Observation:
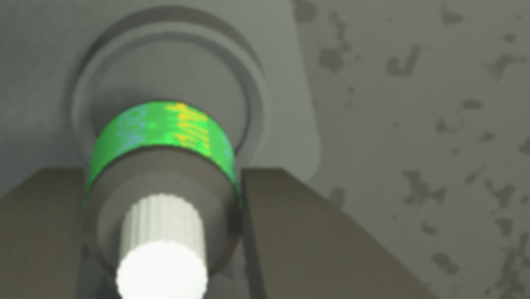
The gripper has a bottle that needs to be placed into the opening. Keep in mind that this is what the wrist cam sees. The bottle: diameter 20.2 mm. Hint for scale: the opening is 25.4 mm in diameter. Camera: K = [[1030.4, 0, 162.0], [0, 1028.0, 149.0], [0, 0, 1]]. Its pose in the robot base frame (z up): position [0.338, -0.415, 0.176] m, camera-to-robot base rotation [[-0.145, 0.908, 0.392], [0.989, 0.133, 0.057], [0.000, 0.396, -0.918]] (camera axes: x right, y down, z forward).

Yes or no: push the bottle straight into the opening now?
Yes. It's lined up and straight, so push it straight in.
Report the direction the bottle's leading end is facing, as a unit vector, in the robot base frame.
[0.00, 0.00, -1.00]
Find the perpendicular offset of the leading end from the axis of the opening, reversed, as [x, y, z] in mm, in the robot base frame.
[0.4, 1.5, 0.0]
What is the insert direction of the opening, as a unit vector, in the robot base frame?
[0.00, 0.00, -1.00]
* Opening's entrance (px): (171, 120)
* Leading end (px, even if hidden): (162, 159)
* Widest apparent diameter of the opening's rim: 159 px
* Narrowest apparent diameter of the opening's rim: 147 px
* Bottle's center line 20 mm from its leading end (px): (162, 223)
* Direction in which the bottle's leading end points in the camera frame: [0.00, -0.40, 0.92]
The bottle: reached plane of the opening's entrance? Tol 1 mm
No
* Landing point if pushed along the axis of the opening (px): (162, 116)
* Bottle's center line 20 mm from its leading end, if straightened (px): (162, 223)
